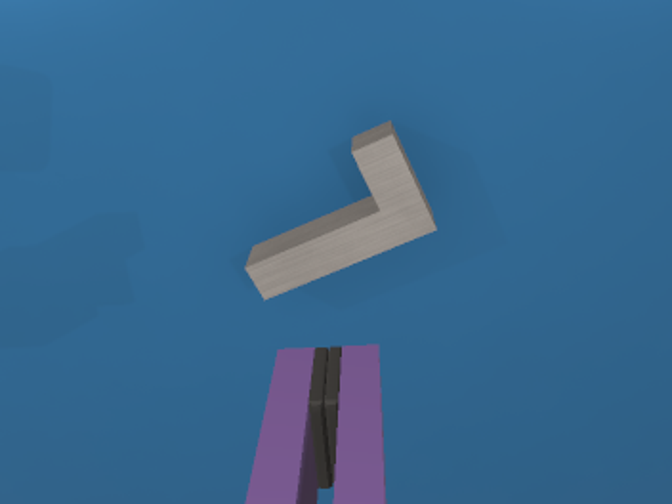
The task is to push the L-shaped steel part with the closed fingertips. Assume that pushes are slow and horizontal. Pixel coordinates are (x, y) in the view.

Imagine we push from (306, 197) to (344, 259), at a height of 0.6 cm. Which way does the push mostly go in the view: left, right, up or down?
down

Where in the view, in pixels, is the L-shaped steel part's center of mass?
(351, 220)

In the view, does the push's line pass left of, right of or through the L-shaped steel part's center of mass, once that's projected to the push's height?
Left of it

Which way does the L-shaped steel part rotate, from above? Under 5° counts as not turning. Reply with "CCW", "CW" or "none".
CCW
